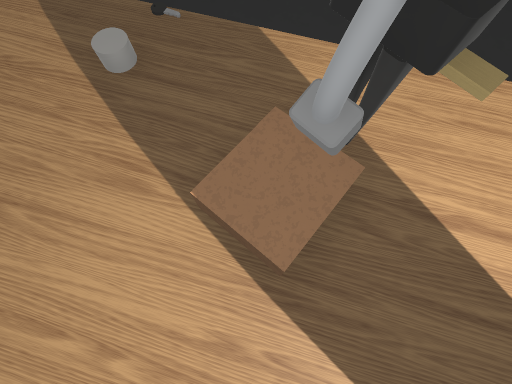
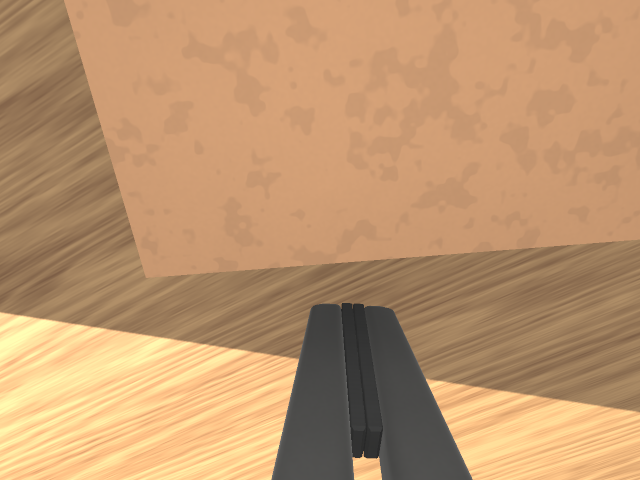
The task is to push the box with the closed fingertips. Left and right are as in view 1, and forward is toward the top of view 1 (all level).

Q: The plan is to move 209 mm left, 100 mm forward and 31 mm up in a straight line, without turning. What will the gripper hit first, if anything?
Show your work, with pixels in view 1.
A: Path of the gripper's tip: (339, 137) to (116, 28)
Height above the table: 14 mm to 45 mm
Nothing is in the way.
Answer: Nothing
